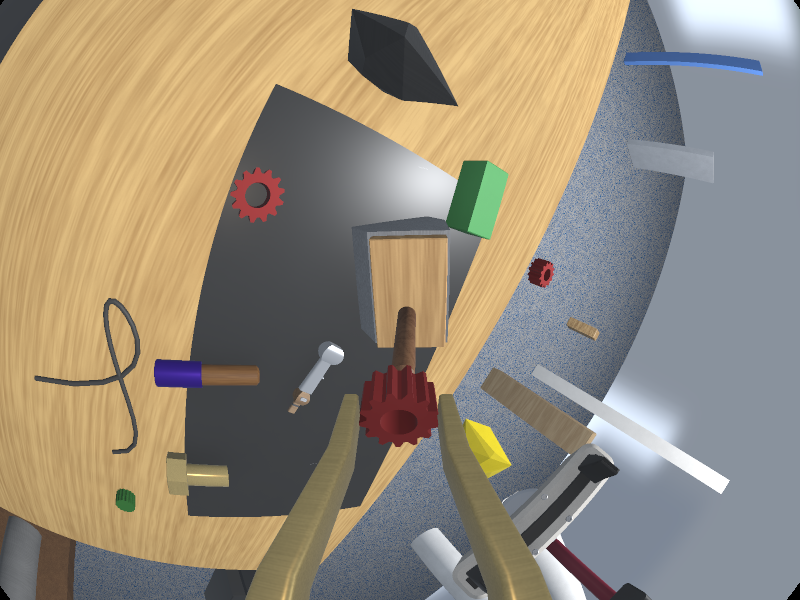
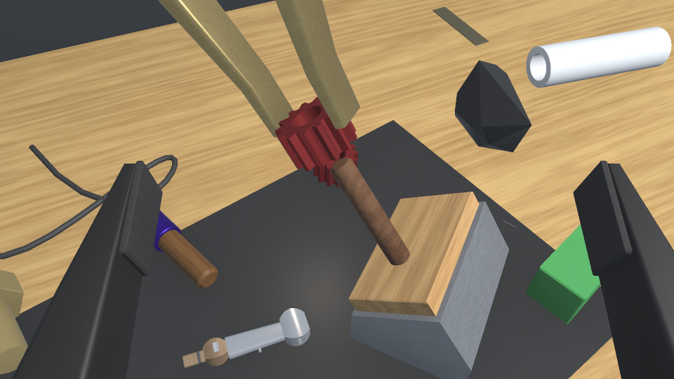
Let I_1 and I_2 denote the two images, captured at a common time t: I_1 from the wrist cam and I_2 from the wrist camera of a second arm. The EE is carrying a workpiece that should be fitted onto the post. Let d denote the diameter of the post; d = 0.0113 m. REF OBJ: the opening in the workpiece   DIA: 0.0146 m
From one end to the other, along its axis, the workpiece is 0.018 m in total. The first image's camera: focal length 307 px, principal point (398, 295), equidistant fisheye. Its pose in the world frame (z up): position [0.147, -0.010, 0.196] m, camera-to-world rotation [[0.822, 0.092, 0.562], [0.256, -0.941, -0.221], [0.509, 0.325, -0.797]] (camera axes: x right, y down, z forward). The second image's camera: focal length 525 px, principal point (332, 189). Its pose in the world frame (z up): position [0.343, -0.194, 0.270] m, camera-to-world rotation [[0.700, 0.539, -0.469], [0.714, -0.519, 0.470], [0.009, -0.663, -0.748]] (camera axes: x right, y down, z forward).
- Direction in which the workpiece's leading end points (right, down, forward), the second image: [0.45, 0.74, 0.50]
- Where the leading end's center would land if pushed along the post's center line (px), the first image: (400, 378)
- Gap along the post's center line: 10.1 mm
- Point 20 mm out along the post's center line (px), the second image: (317, 128)
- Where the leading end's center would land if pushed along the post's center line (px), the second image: (336, 165)
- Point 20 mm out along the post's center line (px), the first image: (400, 407)
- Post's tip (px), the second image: (339, 163)
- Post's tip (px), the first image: (402, 377)
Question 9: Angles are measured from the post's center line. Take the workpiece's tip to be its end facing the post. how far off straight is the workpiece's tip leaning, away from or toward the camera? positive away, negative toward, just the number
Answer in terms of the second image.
+2°
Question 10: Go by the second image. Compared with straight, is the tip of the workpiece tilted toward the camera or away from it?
The tip is tilted 2° away from the camera.
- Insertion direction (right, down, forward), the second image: [0.49, 0.73, 0.47]
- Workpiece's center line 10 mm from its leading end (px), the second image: (314, 130)
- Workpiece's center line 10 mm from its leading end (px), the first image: (398, 409)
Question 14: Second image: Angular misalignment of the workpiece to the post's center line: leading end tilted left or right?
Left
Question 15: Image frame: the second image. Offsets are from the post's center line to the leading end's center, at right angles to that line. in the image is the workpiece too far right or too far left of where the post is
too far left
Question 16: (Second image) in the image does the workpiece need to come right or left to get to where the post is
right
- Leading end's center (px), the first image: (398, 393)
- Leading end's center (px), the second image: (325, 148)
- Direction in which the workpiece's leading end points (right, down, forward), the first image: [0.00, -0.40, 0.92]
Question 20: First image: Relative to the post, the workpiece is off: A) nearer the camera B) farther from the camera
B
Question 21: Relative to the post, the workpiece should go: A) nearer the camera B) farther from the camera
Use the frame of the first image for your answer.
A
